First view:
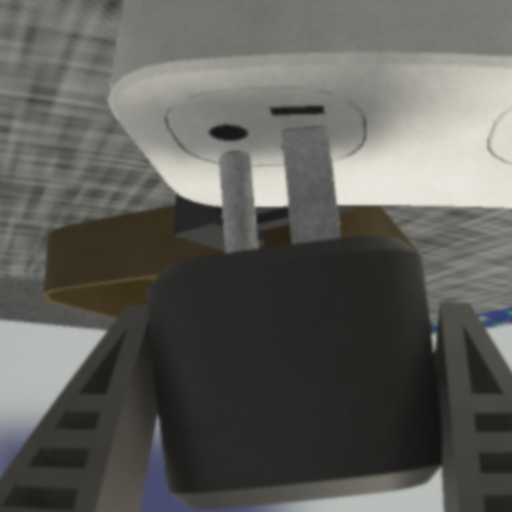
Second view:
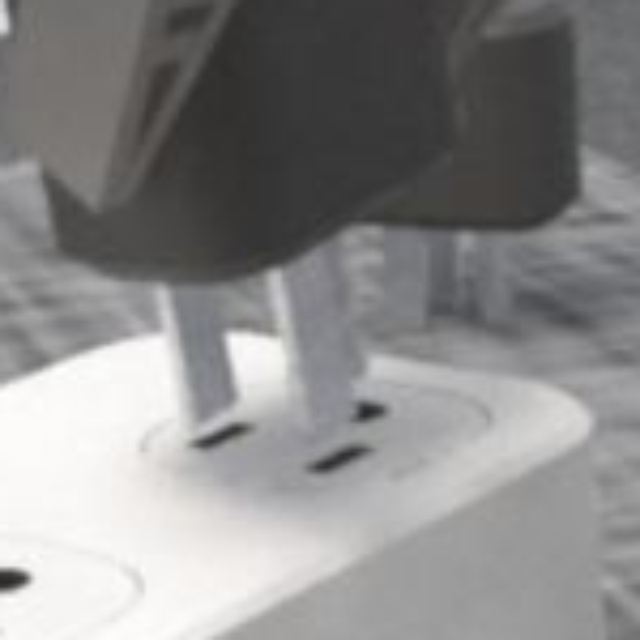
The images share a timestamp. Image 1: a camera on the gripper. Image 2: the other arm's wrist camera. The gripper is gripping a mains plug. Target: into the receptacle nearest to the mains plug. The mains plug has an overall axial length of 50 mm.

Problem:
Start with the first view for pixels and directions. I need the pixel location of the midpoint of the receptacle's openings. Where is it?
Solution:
(267, 131)

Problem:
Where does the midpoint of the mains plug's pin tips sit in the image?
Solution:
(273, 149)

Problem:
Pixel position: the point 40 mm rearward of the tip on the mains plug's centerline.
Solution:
(301, 422)

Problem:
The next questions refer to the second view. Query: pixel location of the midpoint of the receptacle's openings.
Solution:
(315, 430)

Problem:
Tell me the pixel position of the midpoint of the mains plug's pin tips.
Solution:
(305, 399)

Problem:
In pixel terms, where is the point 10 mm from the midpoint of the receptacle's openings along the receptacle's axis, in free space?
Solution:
(307, 321)

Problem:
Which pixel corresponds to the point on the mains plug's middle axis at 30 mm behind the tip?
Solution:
(239, 73)

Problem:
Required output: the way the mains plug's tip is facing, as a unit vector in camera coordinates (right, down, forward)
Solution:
[0.22, 0.95, 0.21]

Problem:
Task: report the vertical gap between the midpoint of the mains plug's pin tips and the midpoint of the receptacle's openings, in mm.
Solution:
3 mm

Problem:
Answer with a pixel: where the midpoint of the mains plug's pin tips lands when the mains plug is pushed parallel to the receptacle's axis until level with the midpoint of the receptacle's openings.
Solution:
(307, 434)

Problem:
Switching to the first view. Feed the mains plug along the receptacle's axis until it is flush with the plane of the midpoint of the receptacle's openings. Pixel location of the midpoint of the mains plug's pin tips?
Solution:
(274, 130)

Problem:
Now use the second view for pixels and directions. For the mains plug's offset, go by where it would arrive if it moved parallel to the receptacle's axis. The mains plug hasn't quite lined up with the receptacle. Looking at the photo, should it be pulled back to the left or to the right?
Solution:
It should be pulled back to the right.

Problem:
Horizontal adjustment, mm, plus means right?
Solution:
1 mm

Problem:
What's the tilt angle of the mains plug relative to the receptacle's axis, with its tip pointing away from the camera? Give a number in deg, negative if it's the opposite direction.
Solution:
3.1

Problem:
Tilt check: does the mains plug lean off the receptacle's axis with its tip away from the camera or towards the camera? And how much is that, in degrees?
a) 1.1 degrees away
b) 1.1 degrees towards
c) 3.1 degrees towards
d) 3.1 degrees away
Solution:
d

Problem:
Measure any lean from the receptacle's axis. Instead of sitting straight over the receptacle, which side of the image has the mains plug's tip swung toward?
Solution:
Right

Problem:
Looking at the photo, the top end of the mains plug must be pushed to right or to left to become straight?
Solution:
right

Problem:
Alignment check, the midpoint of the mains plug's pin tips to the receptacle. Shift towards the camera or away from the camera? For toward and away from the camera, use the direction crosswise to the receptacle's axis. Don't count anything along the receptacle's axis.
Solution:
Away

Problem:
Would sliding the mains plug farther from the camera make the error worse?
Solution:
No

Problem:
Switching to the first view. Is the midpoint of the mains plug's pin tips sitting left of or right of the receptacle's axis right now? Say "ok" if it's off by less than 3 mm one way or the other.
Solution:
ok

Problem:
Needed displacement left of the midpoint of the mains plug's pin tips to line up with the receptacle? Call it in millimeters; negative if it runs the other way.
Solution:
1

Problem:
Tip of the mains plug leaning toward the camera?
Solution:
Yes
